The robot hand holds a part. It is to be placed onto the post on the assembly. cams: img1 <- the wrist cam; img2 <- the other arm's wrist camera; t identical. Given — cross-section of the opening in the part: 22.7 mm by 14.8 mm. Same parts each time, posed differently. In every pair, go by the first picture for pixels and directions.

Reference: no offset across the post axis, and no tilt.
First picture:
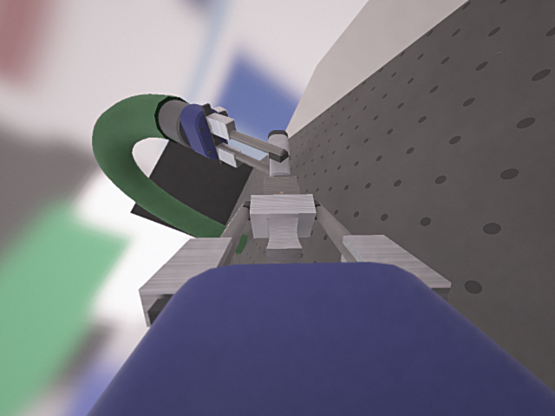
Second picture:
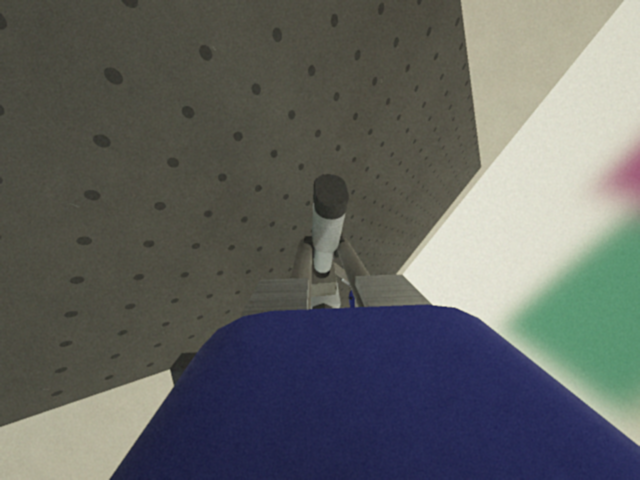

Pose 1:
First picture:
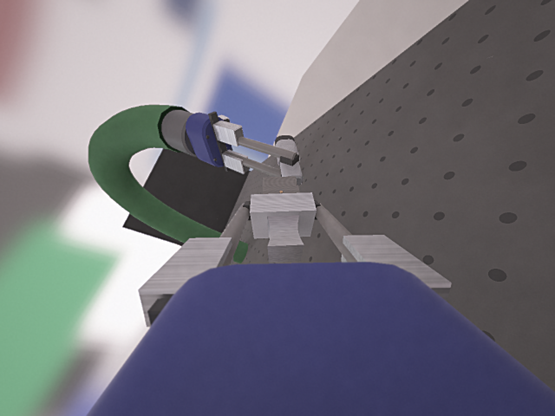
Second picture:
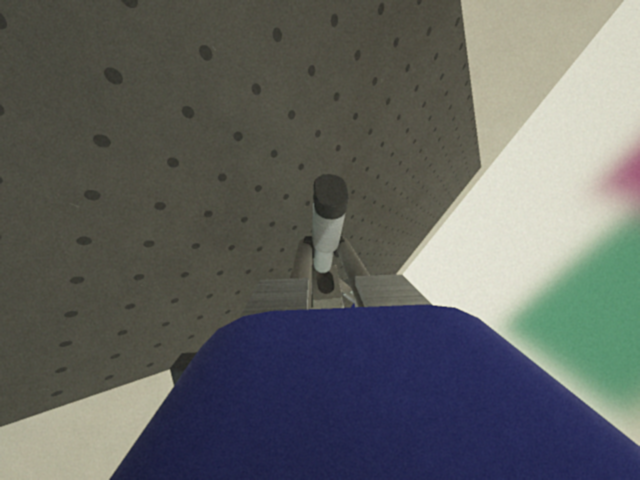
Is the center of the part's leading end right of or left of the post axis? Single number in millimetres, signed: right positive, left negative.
-14.9
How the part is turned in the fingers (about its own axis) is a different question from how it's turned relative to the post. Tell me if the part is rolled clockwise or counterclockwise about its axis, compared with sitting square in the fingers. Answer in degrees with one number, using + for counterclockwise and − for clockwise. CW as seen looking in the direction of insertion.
0
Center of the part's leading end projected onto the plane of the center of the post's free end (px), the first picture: (278, 181)
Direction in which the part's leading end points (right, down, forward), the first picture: [-0.05, -0.74, 0.68]

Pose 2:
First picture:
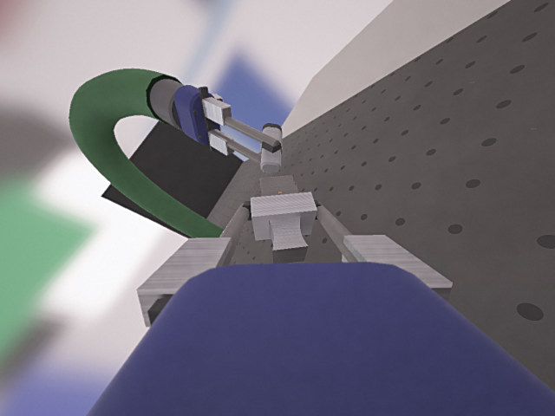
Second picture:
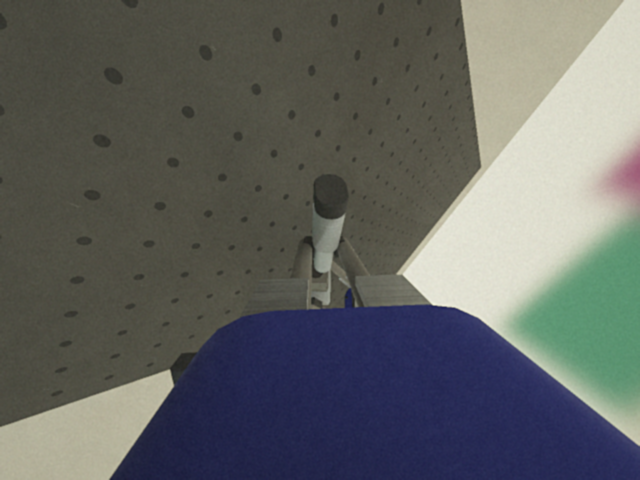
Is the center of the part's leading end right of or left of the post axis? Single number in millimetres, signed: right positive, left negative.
+6.2
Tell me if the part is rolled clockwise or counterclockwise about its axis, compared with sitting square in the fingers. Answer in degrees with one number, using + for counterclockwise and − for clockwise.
0
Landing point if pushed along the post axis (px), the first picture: (276, 172)
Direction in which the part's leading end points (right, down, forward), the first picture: [-0.13, -0.77, 0.63]

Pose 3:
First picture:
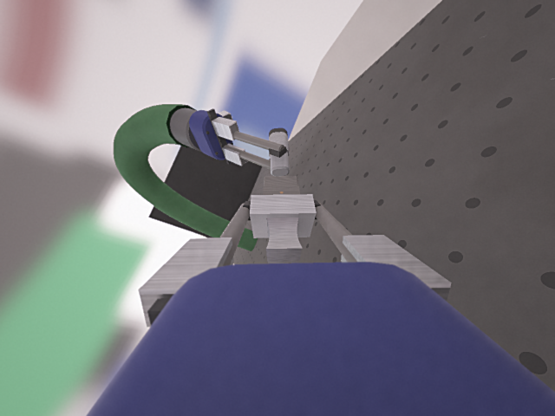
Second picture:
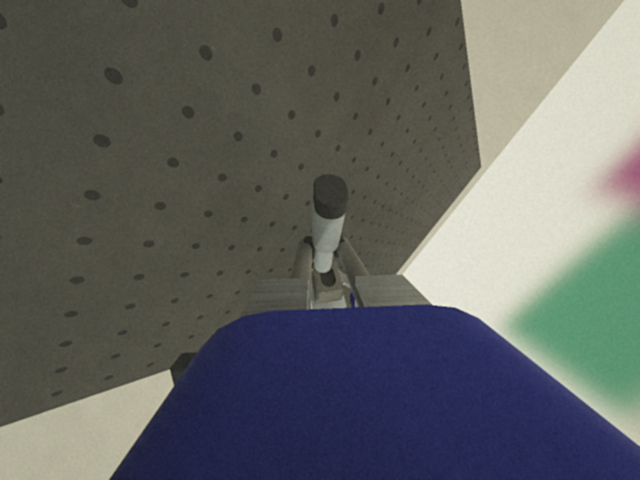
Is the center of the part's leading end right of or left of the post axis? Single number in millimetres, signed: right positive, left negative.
-0.2
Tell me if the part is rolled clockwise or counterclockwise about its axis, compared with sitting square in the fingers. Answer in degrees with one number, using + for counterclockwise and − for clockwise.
0
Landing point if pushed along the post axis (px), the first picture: (279, 167)
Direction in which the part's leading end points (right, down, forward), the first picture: [-0.02, -0.77, 0.64]

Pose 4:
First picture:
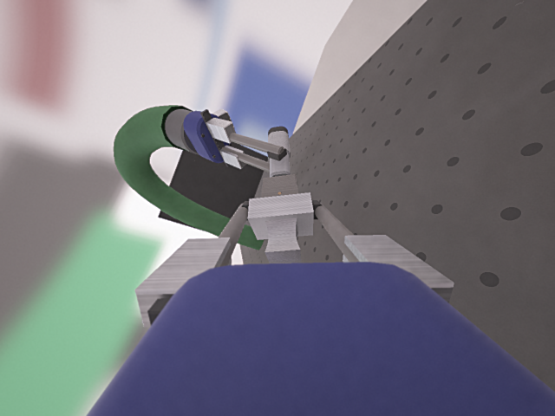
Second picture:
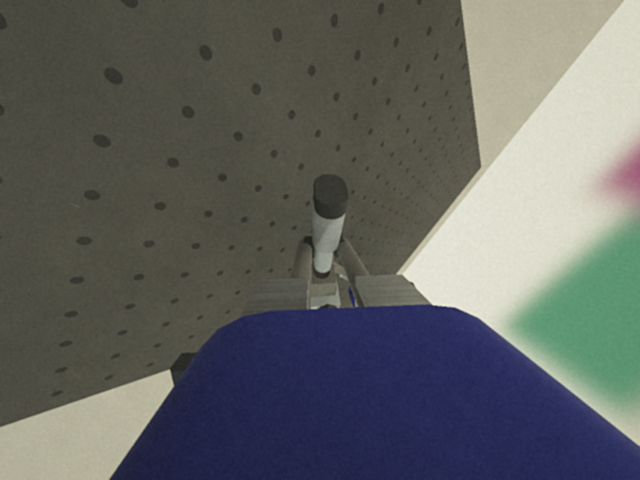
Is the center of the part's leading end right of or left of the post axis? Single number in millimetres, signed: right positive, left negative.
-0.1
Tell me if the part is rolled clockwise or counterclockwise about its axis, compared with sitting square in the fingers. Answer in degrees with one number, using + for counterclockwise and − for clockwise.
+8
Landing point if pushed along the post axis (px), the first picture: (280, 177)
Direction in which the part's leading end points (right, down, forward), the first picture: [-0.03, -0.79, 0.61]

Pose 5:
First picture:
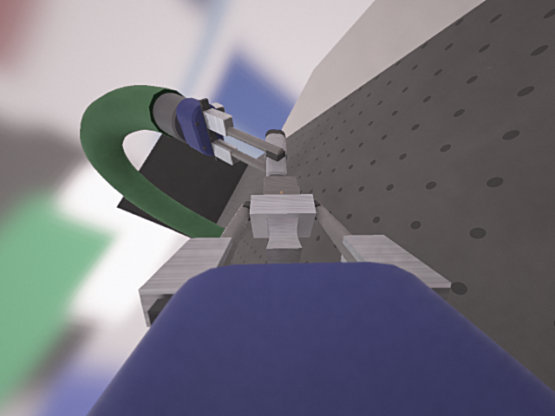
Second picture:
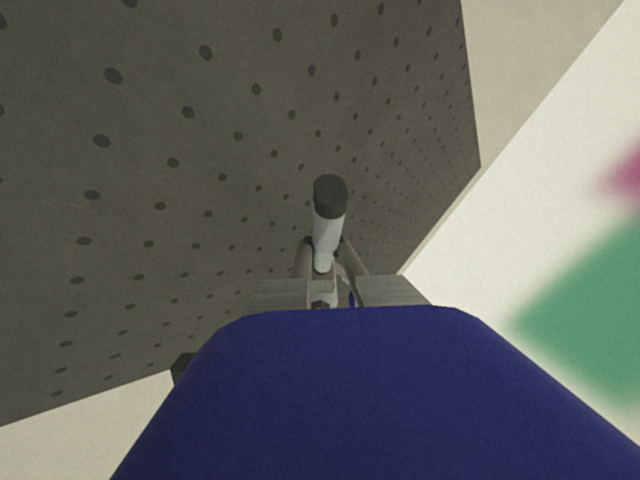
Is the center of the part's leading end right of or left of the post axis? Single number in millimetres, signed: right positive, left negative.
+3.7
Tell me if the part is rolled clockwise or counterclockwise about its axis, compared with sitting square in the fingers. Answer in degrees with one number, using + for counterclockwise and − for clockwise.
0
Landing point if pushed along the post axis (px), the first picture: (280, 178)
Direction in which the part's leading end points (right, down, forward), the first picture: [-0.02, -0.77, 0.64]
